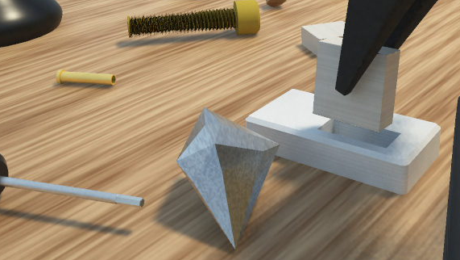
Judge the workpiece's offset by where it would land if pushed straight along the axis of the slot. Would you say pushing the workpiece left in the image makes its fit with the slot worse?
Yes

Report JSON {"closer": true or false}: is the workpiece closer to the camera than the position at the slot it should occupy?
{"closer": true}

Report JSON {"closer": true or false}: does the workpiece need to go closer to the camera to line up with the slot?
{"closer": false}

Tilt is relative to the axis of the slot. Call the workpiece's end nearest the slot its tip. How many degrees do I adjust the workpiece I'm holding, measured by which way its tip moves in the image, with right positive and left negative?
4°

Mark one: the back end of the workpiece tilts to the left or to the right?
right

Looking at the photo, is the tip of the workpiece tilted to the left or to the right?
To the left.

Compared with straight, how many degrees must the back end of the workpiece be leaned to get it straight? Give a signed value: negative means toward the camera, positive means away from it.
-6°

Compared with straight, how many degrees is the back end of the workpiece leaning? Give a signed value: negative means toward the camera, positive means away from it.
+6°

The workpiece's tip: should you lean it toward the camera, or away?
away
